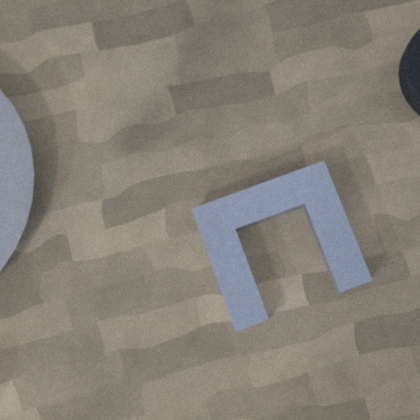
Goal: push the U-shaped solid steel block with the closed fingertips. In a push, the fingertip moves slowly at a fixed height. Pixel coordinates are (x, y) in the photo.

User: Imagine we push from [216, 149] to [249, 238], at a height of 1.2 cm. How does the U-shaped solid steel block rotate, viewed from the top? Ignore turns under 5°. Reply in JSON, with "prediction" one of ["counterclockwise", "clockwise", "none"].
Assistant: {"prediction": "counterclockwise"}
